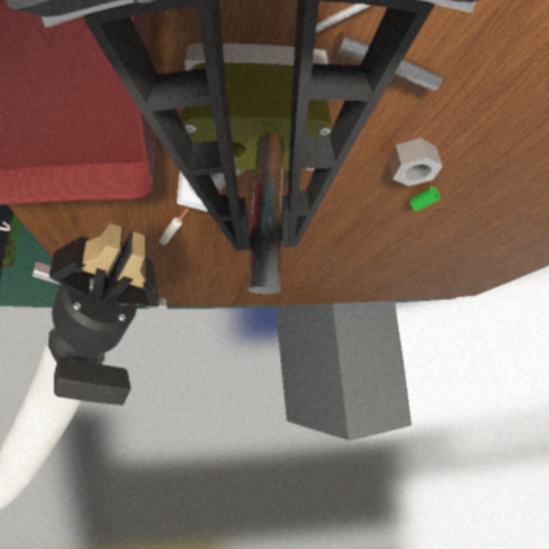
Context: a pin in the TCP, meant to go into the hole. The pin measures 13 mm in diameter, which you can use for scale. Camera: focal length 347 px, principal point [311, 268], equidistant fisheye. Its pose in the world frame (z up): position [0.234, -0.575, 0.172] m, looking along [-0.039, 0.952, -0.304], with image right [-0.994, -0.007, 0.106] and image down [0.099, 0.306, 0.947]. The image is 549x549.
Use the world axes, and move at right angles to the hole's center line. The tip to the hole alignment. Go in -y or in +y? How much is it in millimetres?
10.0 mm +y
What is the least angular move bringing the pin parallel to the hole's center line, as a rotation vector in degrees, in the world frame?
[2, -6, 0]
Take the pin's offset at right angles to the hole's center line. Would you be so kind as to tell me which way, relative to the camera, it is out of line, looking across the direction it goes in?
Toward the camera
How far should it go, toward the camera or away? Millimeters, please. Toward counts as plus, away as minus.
-12.6 mm
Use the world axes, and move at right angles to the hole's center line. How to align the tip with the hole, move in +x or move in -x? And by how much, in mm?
20.9 mm +x
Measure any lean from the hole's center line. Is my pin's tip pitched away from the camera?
No.
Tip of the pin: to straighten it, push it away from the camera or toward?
Away
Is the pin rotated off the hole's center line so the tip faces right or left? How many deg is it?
5° right
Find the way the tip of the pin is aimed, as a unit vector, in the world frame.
[-0.10, -0.03, -0.99]
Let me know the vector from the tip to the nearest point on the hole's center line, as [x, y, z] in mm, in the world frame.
[20.9, 10.0, 0.0]
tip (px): [270, 141]
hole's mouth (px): [232, 151]
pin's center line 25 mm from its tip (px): [268, 185]
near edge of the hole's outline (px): [231, 142]
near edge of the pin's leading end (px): [271, 133]
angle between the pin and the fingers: 101°
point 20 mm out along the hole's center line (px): [231, 183]
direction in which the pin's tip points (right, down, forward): [-0.01, -0.96, 0.28]
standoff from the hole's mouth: 4.6 mm
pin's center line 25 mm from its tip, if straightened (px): [273, 184]
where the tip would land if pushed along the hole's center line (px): [270, 134]
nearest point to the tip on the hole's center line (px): [231, 158]
